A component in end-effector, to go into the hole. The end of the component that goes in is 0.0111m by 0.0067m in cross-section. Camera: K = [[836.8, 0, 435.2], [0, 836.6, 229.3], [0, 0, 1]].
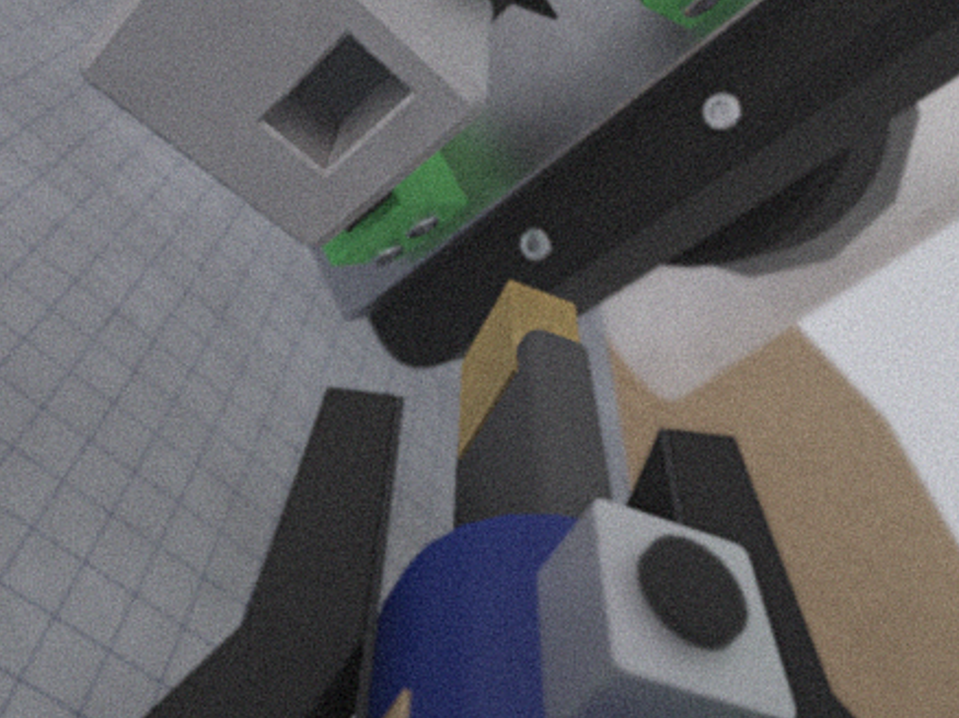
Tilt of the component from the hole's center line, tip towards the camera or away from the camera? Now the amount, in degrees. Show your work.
If it were straight, the component would be seen about 44° from end-on
It's seen about 39° from end-on
Its back end leans 44 - 39 = 5° towards the camera, so its tip points away from the camera
Answer: 5° away
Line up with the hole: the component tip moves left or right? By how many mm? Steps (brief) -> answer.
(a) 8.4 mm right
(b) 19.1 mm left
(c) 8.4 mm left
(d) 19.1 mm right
Tip at (516, 331), hole at (335, 108)
Gap along the axis ≈ 3.5 mm
Pushed straight in, it lands at (516, 307)
Its miss has a component of 206.8 px right
Scale that way ≈ 10.8 px/mm
Offset = 206.8 / 10.8 = 19.1 mm
Answer: b
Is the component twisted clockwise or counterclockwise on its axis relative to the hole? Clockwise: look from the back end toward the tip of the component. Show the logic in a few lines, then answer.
Across its tip, its midline runs from (486, 320) to (545, 342)
Matched to the hole, that would run from (493, 312) to (538, 350)
So it's rolled about 22° counterclockwise
Answer: counterclockwise
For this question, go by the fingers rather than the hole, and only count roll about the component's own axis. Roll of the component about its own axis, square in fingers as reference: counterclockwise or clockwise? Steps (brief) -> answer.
Across its tip, its midline runs from (486, 320) to (545, 342)
Square in the fingers, that would run from (483, 327) to (548, 335)
So it's rolled about 16° clockwise
Answer: clockwise
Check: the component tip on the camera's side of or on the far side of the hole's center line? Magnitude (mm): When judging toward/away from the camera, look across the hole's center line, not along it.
19.5 mm to the far side
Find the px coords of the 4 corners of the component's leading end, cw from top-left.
(509, 279), (571, 302), (522, 379), (464, 359)
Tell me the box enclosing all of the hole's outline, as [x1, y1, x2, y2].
[261, 36, 411, 173]
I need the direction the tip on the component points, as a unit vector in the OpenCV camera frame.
[0.05, -0.53, 0.85]
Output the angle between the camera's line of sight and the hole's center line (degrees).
31
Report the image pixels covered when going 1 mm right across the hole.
11.7
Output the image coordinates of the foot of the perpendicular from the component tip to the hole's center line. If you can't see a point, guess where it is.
(327, 129)
